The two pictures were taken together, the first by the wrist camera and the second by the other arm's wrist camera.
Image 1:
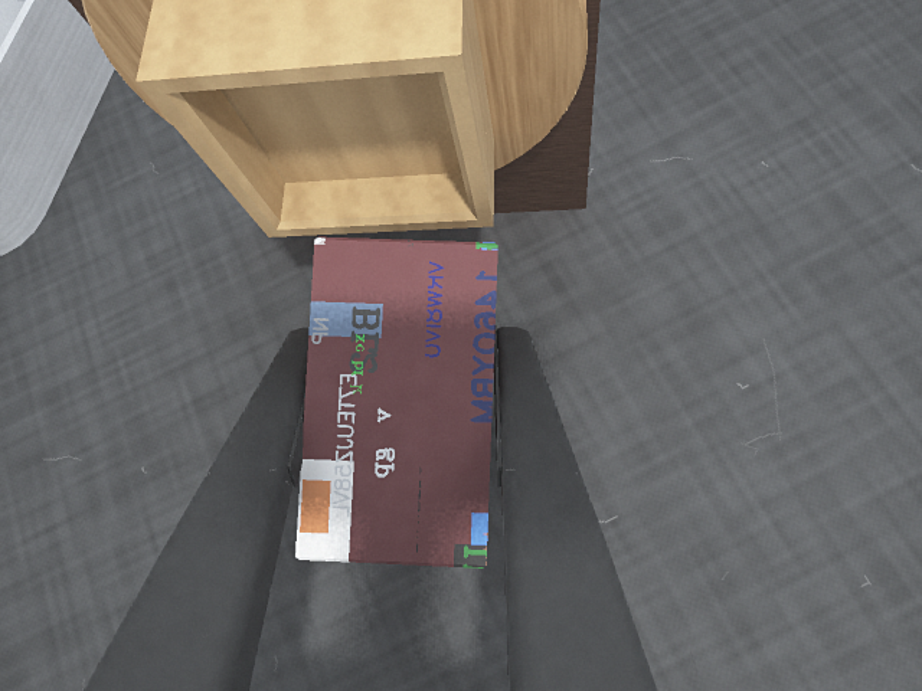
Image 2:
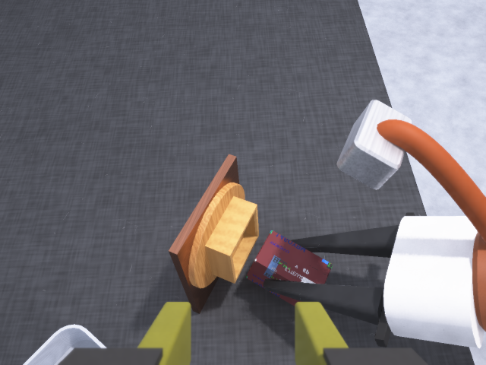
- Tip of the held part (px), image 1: (415, 258)
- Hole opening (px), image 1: (344, 165)
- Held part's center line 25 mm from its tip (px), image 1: (409, 384)
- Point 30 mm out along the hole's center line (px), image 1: (329, 330)
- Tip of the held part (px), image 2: (258, 253)
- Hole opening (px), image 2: (245, 244)
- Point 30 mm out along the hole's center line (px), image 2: (282, 259)
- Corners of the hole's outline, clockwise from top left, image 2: (255, 211), (256, 237), (236, 277), (232, 253)
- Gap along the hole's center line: 6.3 mm
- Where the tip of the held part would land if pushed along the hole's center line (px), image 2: (251, 251)
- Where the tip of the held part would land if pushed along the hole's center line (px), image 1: (416, 230)

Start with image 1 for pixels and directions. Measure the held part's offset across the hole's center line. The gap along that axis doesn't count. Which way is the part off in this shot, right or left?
It's off to the right.

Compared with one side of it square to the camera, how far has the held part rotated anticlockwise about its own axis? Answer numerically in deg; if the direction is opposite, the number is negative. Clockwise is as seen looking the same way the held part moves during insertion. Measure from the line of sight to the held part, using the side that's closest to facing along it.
6

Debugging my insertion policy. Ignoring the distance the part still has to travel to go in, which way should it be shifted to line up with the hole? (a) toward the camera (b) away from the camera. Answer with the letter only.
a

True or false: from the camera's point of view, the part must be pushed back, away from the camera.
False

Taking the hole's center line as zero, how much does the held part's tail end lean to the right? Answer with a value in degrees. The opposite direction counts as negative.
1

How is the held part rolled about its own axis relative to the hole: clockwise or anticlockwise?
Clockwise

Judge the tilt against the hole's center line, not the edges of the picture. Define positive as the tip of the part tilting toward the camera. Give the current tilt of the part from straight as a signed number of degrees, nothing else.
14

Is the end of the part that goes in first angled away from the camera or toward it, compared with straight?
toward
